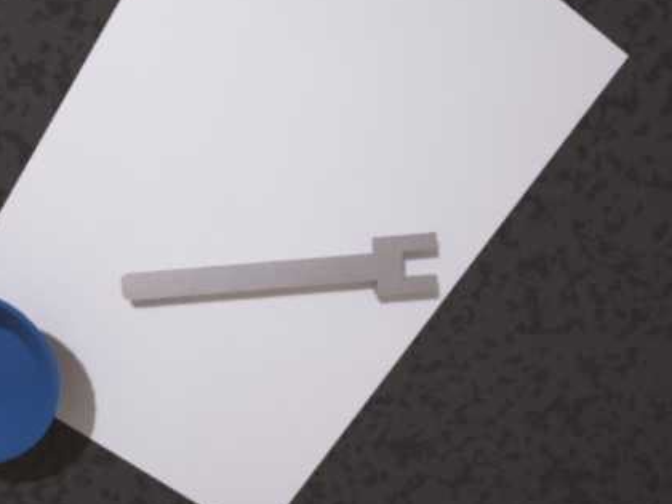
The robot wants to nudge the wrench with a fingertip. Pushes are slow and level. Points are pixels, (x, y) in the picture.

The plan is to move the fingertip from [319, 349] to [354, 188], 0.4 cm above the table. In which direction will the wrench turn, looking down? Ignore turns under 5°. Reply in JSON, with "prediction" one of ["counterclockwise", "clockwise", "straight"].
{"prediction": "counterclockwise"}
